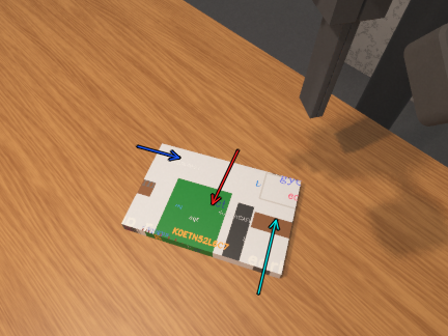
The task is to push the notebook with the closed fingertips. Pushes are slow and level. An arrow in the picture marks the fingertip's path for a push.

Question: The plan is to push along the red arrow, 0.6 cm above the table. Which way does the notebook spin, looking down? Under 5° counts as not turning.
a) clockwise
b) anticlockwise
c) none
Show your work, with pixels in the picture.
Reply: The push goes from [237, 150] to [212, 203].
In the picture, it goes mostly down.
The center of mass is at [214, 204].
The push's line passes through the center of mass.
Pushing down, through the center of mass, slides it with almost no turn.
Answer: c
